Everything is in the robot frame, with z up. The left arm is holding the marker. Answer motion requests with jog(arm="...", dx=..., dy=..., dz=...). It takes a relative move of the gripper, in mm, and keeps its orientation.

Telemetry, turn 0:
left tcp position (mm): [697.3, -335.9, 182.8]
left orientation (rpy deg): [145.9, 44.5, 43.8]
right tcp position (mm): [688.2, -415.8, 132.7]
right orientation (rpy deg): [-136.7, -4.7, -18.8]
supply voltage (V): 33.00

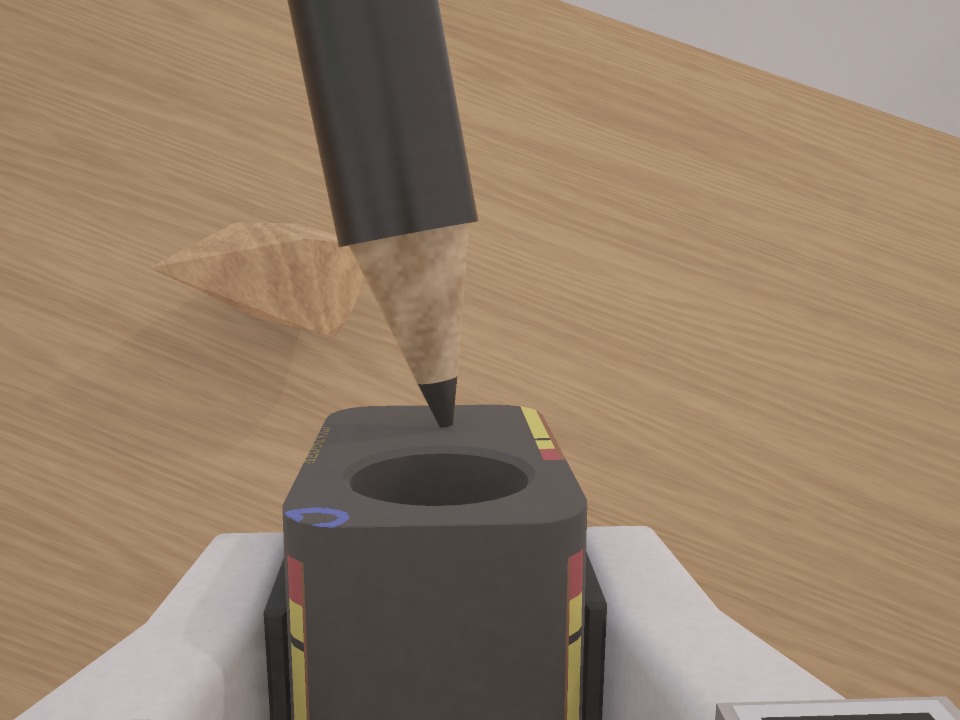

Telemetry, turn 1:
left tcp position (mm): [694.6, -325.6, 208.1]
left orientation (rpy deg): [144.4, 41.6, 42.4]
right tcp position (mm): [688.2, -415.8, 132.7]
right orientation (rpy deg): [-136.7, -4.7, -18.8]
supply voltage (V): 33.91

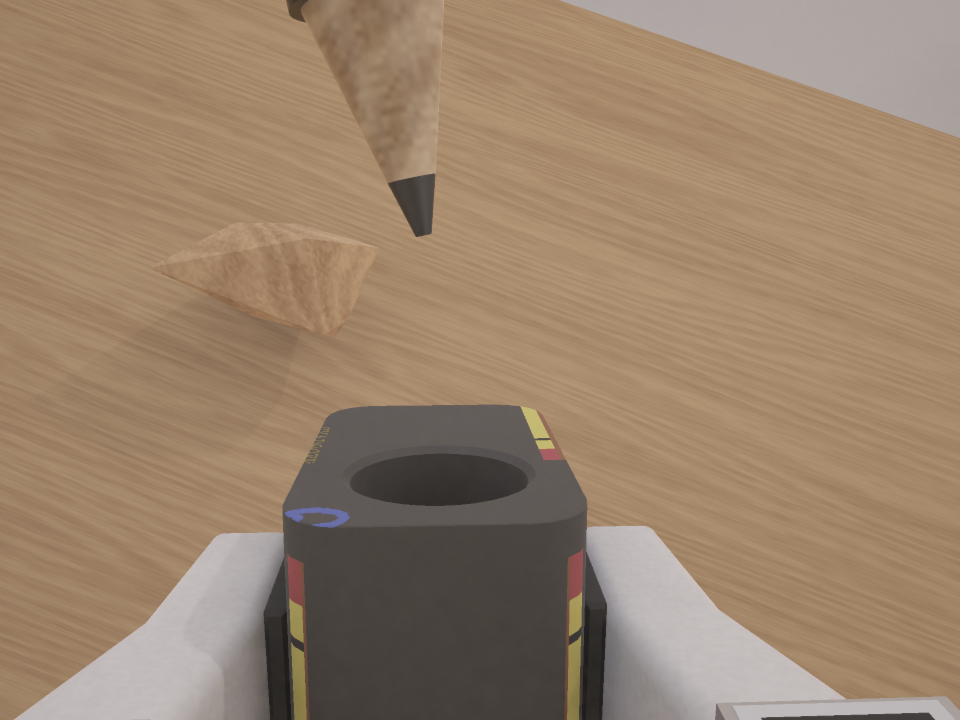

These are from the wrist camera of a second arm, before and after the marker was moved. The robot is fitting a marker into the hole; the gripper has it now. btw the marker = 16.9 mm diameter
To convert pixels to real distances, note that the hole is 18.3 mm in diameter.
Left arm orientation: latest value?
[144.4, 41.6, 42.4]
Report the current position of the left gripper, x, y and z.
[694.6, -325.6, 208.1]
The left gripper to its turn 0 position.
jog(arm="left", dx=2.7, dy=-10.3, dz=-25.3)
